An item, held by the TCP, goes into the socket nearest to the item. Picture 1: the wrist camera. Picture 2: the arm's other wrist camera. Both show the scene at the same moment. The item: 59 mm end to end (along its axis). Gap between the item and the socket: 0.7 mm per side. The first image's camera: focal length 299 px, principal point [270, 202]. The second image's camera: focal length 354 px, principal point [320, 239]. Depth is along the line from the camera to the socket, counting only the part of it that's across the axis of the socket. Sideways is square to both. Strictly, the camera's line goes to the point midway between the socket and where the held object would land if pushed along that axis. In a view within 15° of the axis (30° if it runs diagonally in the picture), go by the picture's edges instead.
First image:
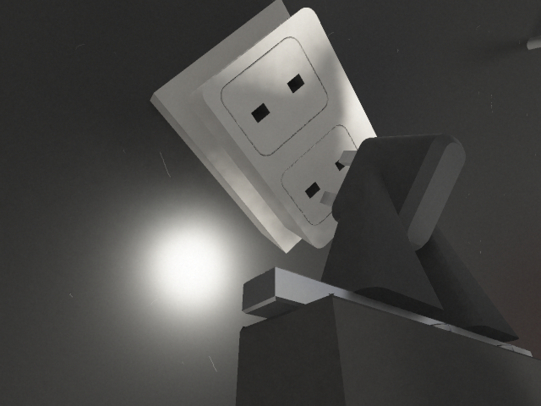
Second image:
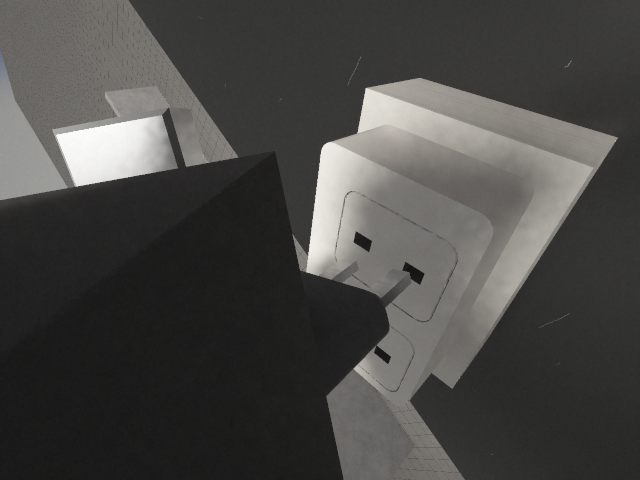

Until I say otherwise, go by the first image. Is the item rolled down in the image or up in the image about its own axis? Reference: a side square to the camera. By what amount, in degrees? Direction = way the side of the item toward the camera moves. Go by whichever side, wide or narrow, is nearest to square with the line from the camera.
17° up
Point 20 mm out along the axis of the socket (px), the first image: [352, 182]
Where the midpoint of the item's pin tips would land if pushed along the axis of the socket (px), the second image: [387, 259]
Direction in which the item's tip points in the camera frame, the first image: [-0.35, -0.16, 0.92]
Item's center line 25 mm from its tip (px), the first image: [366, 183]
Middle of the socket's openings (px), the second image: [386, 256]
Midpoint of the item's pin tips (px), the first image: [334, 178]
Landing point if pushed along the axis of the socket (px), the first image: [325, 176]
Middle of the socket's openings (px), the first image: [327, 176]
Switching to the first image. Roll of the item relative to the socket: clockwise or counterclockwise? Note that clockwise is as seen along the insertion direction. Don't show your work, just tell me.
Counterclockwise
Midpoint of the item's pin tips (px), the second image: [375, 268]
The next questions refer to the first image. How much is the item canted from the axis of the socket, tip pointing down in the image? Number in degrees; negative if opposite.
3
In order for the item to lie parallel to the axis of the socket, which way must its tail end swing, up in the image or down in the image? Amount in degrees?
3° down
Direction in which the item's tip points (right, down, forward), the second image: [0.69, -0.44, 0.57]
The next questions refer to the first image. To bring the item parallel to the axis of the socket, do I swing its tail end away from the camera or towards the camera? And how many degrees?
4° away
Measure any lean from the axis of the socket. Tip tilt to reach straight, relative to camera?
4° toward the camera.
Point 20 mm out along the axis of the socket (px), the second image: [351, 282]
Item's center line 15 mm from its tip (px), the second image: [347, 291]
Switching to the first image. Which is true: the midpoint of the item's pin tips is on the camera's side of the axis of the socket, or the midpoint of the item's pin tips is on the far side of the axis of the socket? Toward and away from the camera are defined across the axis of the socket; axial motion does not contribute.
Camera's side
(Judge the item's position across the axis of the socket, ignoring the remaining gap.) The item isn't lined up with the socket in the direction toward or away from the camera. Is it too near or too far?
Too near
